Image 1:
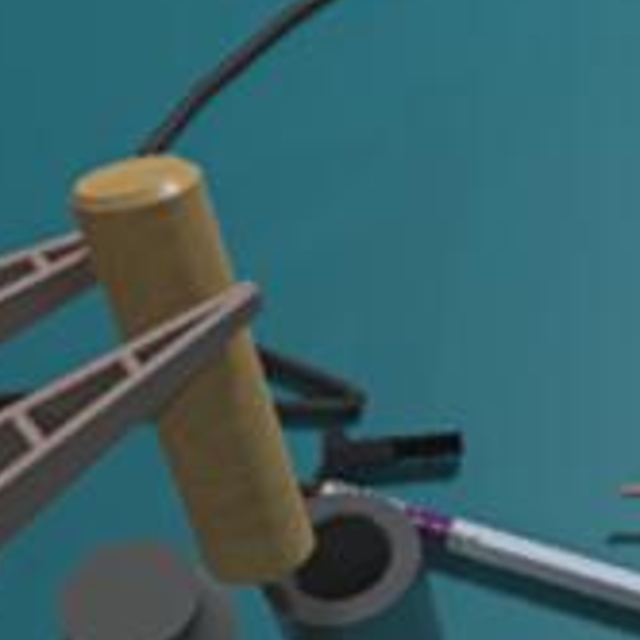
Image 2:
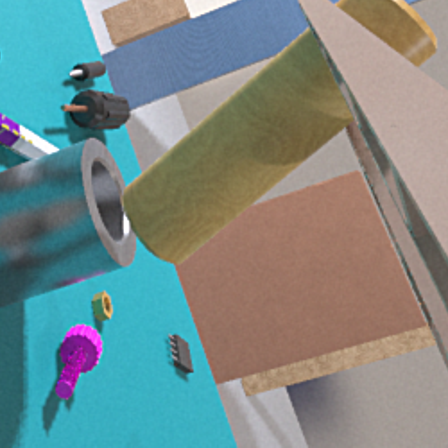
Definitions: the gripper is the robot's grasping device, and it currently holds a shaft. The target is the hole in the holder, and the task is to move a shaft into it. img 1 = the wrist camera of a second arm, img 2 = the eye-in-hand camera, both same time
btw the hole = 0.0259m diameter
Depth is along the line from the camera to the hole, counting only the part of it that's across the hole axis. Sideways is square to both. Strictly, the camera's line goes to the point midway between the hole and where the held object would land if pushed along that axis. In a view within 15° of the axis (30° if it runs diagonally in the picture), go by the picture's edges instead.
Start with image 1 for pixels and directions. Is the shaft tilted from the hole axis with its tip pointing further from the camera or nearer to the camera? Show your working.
Tip at (262, 559)
50 mm back along its center line: (197, 368)
If it were straight, that would be at (201, 419)
The difference has a component of 60.1 px further from the camera
At about 3.46 px/mm, that's 60.1 / 3.46 = 17.4 mm
Its tail end leans asin(17.4 / 50) = 20° that way, so its tip points nearer to the camera
Answer: nearer

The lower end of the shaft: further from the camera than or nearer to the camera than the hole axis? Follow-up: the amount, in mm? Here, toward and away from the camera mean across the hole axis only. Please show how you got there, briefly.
Image 1: tip at (262, 559), hole at (337, 555)
Image 2: tip at (149, 227), hole at (110, 199)
Let g be the gap along the axis, d the offset away from image 1's camera, and s the offset to the right in image 1
s ≈ -17.0 mm
In image 1 it looks 4.8 mm out along the axis: 0.61 g + 0.79 d + 0.03 s = 4.8
In image 2 it looks 8.3 mm out along the axis: 0.95 g - 0.15 d + 0.29 s = 8.3
Solving: g = 13.4 mm, d = -3.6 mm
Answer: nearer, 3.6 mm
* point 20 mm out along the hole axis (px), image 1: (320, 506)
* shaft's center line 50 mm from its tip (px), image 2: (281, 115)
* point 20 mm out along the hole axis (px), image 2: (167, 179)
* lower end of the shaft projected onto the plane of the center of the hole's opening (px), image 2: (107, 241)
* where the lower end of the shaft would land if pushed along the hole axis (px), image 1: (275, 590)

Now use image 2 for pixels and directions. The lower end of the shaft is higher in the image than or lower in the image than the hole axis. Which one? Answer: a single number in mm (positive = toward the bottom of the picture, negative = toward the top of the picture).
11.3

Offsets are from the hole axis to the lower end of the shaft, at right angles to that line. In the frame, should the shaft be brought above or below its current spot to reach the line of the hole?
Above
